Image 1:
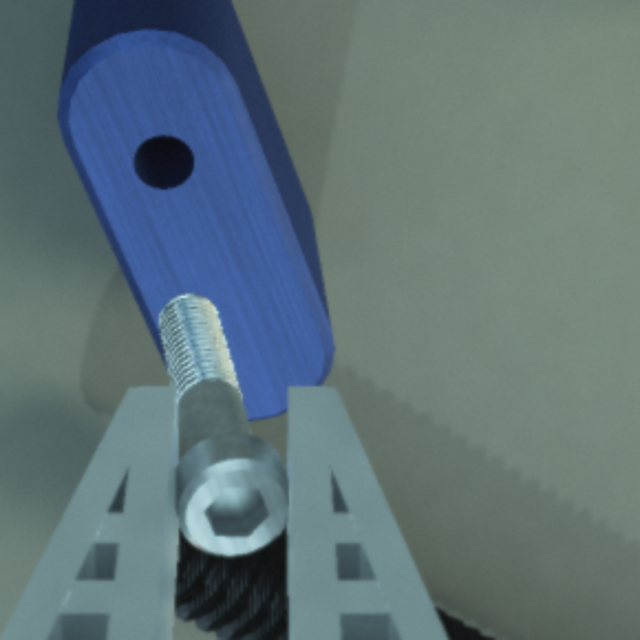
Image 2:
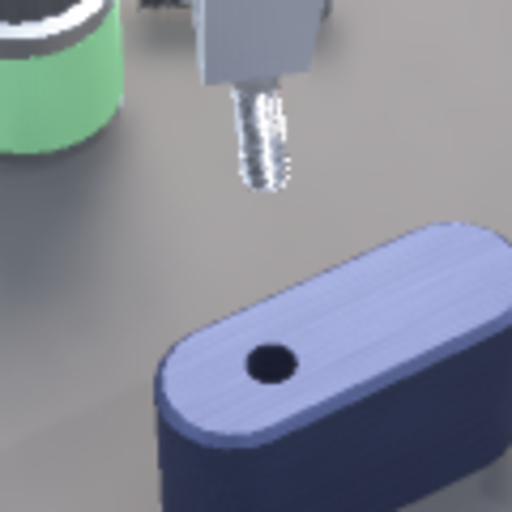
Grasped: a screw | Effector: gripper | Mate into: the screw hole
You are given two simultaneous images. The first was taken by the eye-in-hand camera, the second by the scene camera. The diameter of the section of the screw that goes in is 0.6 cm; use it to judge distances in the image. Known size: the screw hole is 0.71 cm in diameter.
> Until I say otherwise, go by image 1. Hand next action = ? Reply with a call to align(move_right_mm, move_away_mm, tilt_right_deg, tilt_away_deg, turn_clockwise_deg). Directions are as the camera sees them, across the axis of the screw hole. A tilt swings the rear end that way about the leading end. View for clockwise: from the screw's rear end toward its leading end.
align(-2.5, -0.1, -7, 3, 0)
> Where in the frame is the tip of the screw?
(187, 319)
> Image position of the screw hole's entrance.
(163, 162)
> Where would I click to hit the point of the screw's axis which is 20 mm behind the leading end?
(217, 436)
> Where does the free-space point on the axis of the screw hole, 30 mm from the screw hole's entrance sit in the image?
(162, 301)
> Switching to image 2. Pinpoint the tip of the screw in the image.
(265, 177)
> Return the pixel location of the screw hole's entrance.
(271, 363)
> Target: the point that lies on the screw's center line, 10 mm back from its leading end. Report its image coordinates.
(259, 115)
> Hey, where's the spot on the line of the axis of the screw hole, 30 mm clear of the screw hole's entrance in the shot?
(269, 210)
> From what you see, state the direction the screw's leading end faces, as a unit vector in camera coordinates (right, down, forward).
[0.05, 0.61, 0.79]
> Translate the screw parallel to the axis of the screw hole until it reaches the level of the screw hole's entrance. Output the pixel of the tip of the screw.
(268, 349)
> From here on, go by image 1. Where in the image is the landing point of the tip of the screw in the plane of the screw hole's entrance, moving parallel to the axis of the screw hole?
(185, 162)
